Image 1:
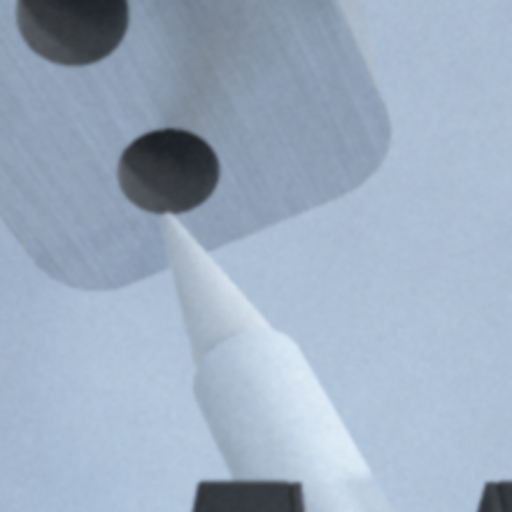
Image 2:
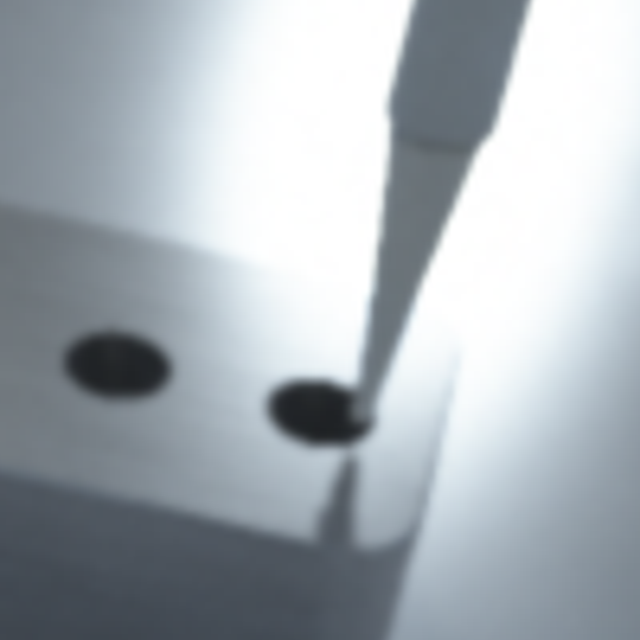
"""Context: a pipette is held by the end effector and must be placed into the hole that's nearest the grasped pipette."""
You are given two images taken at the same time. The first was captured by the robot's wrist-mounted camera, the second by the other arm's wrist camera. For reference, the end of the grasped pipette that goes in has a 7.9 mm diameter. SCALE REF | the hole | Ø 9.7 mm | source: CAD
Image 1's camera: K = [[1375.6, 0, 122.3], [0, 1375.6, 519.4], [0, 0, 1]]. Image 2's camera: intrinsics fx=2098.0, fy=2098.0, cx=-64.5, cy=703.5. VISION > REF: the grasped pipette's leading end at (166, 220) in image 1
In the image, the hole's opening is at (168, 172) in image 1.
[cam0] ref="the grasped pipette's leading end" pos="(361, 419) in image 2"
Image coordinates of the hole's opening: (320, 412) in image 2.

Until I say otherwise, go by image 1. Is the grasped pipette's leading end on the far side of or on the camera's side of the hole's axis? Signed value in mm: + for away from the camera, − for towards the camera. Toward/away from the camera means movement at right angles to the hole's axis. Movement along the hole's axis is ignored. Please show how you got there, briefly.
Image 1: tip at (166, 220), hole at (168, 172)
Image 2: tip at (361, 419), hole at (320, 412)
Let g be the gap along the axis, d the offset away from image 1's camera, and s the offset to the right in image 1
s ≈ -0.3 mm
In image 1 it looks 4.4 mm out along the axis: 0.58 g + 0.81 d = 4.4
In image 2 it looks 0.1 mm out along the axis: 0.78 g - 0.29 d + 0.55 s = 0.1
Solving: g = 1.9 mm, d = 4.1 mm
Final answer: 4.1
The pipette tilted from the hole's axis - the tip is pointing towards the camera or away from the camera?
Away
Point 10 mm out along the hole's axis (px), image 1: (170, 240)
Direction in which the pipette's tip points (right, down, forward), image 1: [-0.24, -0.66, 0.71]
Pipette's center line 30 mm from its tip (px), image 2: (453, 66)
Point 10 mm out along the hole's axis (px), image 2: (342, 318)
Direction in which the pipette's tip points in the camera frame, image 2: [-0.13, 0.83, 0.54]
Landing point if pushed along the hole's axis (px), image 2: (357, 436)
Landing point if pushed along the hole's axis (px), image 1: (166, 208)
